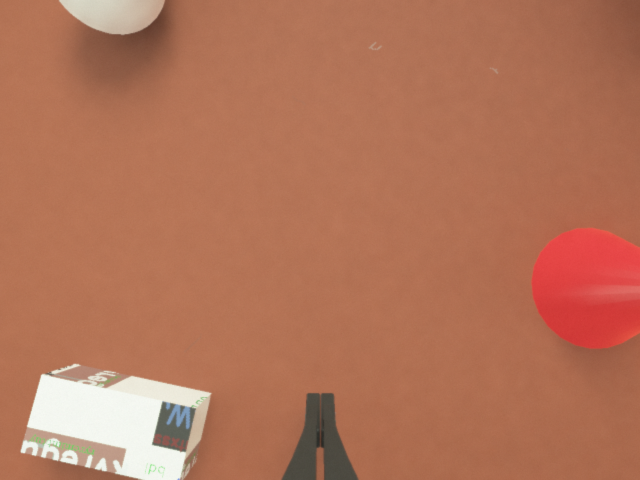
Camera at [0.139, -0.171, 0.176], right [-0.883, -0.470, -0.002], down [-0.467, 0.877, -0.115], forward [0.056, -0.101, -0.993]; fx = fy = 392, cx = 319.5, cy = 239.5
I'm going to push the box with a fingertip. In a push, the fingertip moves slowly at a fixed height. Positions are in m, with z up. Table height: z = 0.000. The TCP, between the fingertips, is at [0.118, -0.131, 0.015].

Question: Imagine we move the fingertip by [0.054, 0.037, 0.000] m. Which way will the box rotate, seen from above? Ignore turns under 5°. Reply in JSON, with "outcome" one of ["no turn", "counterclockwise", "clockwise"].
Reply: {"outcome": "no turn"}

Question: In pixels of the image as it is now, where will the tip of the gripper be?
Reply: [155, 420]

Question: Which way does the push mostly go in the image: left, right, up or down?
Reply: left

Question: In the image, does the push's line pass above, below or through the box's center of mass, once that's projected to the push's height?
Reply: Through it

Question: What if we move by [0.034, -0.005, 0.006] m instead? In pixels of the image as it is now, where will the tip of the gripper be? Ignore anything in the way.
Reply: [247, 351]

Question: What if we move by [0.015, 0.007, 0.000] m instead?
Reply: [278, 398]

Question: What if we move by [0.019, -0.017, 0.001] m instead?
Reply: [298, 339]
